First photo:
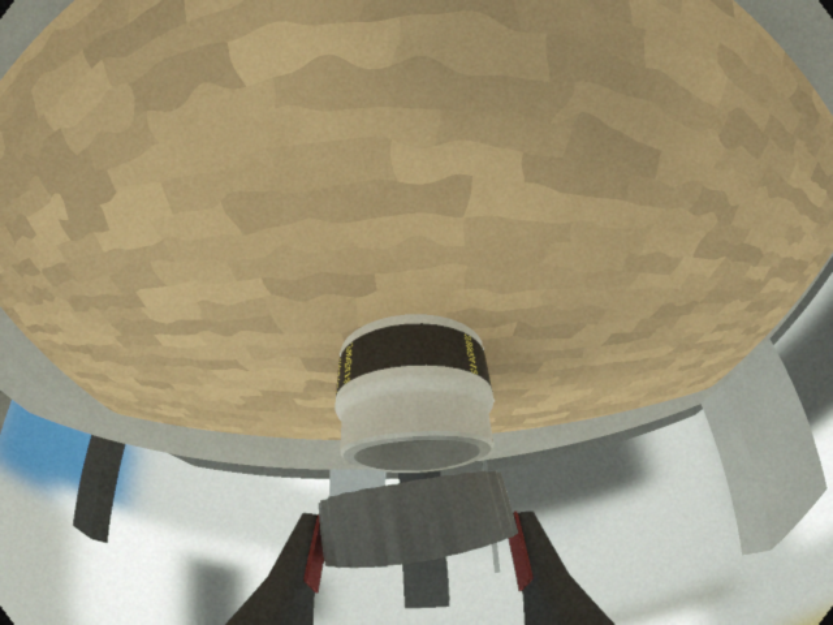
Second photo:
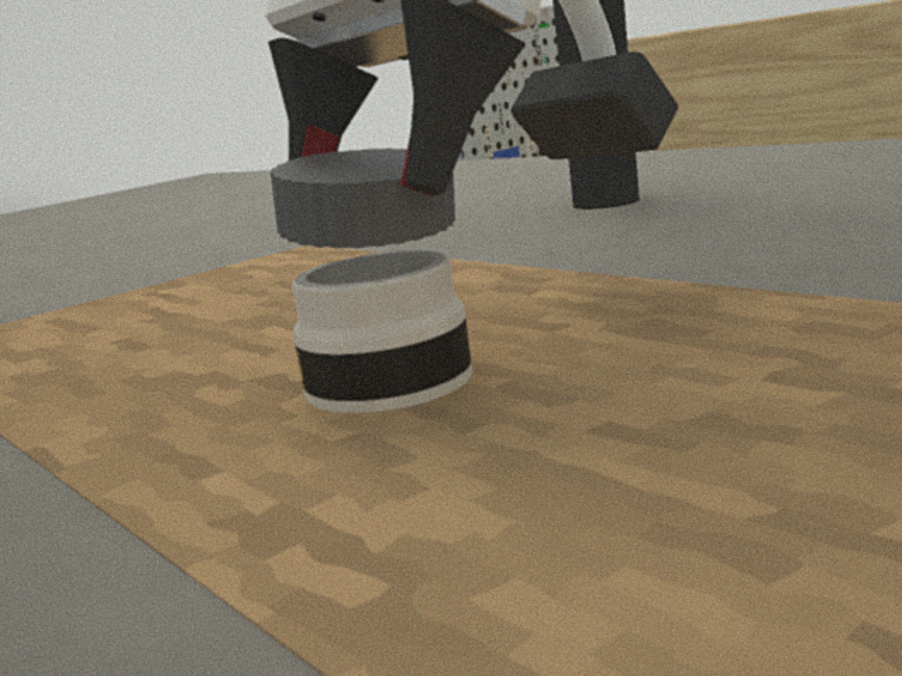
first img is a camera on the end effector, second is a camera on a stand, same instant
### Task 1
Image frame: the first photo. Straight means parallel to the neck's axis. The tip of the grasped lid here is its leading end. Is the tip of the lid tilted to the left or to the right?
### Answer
The tip is tilted to the left.
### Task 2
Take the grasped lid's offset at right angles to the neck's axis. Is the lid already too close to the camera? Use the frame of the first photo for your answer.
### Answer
Yes
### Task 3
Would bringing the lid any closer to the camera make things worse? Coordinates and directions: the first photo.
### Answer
Yes
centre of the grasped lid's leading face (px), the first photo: (411, 496)
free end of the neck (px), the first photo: (417, 458)
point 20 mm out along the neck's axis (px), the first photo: (420, 512)
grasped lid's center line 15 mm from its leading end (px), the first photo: (419, 538)
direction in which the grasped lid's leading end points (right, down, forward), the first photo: [-0.18, -0.75, 0.64]
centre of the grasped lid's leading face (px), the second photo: (367, 224)
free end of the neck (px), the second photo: (370, 267)
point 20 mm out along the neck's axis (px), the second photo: (361, 210)
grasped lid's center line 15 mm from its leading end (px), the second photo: (363, 180)
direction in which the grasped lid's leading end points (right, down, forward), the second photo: [0.05, 0.93, 0.36]
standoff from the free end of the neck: 15 mm
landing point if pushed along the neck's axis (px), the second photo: (373, 264)
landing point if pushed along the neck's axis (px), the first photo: (409, 456)
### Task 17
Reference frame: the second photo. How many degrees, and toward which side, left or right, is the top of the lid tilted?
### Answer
4 degrees, right
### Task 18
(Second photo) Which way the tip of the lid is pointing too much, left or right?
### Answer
It points too much to the left.
